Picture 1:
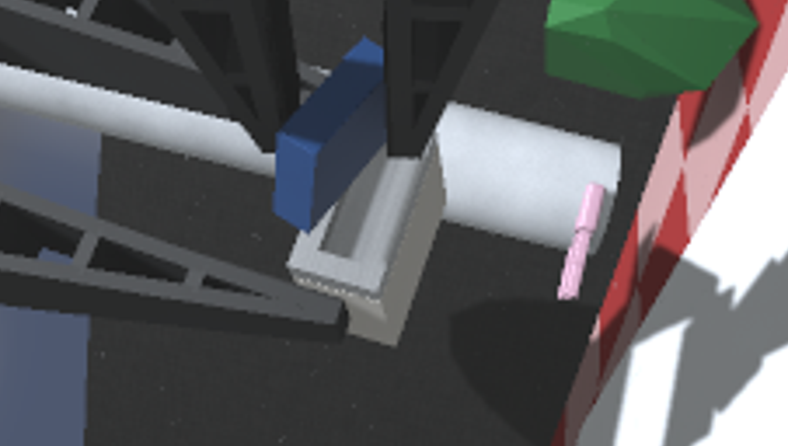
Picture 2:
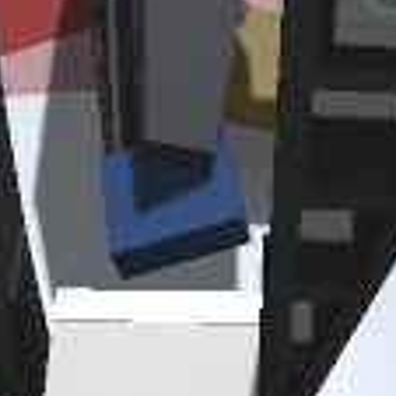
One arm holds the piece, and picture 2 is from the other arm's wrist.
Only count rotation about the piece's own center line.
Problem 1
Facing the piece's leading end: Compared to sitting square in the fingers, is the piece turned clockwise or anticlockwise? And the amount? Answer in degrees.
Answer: anticlockwise, 30°
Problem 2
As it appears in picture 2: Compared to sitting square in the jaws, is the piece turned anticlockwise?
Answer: yes
